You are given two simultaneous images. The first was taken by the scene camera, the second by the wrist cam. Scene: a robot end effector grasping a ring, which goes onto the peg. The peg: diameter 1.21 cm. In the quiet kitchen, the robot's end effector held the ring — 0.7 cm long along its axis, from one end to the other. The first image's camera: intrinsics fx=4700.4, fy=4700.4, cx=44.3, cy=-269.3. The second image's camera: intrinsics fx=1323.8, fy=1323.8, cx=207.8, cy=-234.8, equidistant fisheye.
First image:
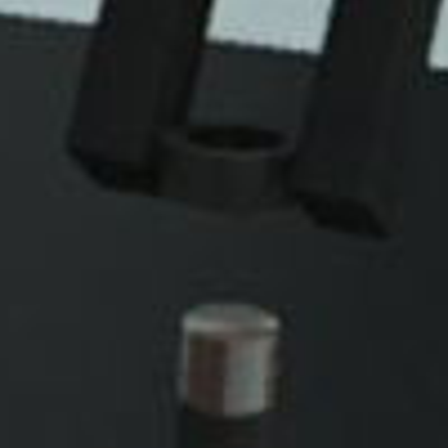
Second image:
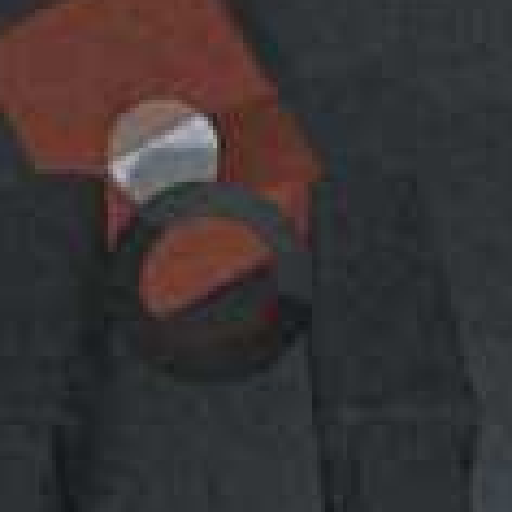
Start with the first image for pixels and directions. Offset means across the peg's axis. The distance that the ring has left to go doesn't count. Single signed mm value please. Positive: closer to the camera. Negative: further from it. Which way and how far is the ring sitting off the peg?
-14.4

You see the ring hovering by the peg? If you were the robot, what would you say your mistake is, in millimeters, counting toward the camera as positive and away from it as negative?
-14.4 mm

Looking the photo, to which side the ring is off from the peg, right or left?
Left

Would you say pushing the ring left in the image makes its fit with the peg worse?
Yes

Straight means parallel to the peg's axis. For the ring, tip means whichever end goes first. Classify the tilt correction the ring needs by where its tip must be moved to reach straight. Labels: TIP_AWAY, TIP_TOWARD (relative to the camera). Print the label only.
TIP_AWAY

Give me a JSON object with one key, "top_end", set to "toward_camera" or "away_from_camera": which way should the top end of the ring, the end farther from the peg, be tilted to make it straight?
{"top_end": "toward_camera"}
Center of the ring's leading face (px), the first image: [233, 191]
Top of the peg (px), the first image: [231, 322]
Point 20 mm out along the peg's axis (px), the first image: [242, 178]
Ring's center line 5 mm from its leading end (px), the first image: [234, 154]
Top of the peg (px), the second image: [163, 152]
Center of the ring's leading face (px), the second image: [205, 276]
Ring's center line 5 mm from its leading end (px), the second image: [209, 282]
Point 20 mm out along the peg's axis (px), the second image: [156, 135]
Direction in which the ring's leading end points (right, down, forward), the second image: [-0.07, 0.27, 0.96]
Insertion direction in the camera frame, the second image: [0.00, 0.37, 0.93]
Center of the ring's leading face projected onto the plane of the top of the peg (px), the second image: [205, 275]
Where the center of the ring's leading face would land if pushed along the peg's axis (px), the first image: [227, 277]

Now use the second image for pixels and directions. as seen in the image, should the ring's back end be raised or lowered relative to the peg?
it should be raised.

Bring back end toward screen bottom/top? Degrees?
Toward screen top, 6°

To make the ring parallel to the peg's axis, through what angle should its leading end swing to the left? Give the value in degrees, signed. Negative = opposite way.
-4
